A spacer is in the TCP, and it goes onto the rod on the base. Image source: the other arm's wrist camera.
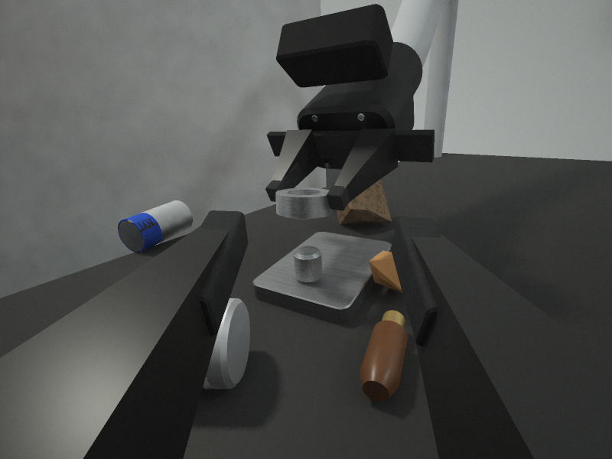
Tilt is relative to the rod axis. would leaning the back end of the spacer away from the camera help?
no

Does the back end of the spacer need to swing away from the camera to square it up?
No

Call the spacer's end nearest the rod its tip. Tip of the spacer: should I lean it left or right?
Right.
